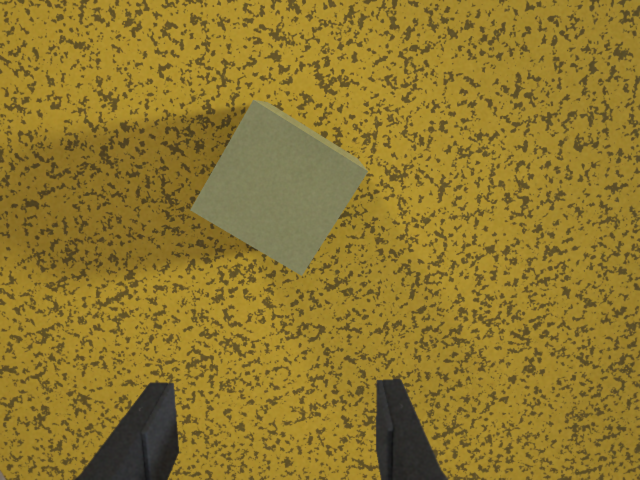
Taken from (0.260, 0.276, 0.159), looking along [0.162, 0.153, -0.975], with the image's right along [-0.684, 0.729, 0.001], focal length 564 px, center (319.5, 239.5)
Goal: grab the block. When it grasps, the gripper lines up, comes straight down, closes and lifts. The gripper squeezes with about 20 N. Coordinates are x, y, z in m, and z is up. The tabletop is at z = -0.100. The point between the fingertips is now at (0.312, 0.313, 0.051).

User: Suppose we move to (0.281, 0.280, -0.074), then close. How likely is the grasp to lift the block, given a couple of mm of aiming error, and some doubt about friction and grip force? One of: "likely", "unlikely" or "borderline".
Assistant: unlikely

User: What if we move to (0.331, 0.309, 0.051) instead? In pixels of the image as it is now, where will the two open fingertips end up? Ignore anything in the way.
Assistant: (107, 465) and (302, 462)

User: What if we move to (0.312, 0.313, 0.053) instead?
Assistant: (174, 421) and (376, 419)

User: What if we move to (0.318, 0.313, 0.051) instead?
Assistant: (158, 436) and (356, 433)

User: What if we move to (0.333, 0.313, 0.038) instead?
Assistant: (132, 447) and (307, 445)

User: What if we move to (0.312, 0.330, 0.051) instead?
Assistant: (239, 467) and (434, 465)

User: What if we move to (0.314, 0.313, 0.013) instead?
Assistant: (205, 349) and (357, 347)

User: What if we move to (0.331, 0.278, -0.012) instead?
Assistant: (102, 284) and (235, 282)

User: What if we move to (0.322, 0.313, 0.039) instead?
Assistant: (160, 419) and (339, 417)
